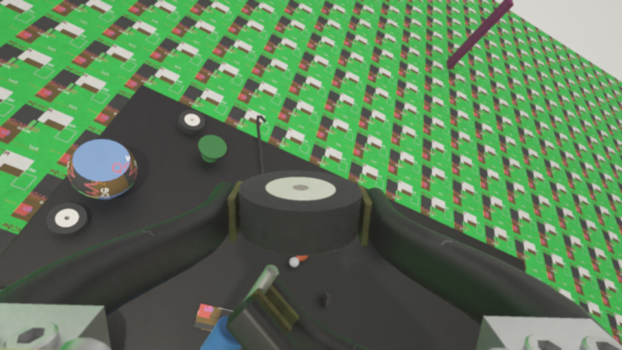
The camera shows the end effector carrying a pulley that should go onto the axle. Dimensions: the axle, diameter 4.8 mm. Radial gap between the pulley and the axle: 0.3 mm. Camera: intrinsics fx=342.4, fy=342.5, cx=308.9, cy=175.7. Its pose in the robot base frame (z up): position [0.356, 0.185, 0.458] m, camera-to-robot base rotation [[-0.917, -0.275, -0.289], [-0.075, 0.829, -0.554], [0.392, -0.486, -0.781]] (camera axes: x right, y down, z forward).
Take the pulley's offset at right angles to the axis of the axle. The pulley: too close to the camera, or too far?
Too far

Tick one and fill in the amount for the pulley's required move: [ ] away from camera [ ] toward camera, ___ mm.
Toward camera, 3.3 mm

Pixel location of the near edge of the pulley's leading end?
x=283, y=256

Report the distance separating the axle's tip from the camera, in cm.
11.9 cm

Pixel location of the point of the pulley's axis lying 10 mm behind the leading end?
x=300, y=198

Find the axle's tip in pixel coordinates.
x=273, y=268

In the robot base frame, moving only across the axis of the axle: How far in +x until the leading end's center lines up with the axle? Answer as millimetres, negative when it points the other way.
0.8

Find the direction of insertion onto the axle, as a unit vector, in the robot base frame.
[0.18, 0.57, -0.80]

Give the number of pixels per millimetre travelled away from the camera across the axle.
1.6

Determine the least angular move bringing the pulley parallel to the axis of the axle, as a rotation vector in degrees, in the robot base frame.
[-6, -23, -18]

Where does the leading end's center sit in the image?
x=299, y=226

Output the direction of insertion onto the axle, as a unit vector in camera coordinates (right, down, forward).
[-0.52, 0.81, 0.25]

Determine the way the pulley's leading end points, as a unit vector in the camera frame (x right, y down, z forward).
[-0.04, 0.95, 0.30]

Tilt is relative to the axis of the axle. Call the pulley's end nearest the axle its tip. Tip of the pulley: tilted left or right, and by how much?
Right by 28.5°

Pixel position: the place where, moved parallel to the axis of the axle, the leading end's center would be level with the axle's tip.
x=275, y=262
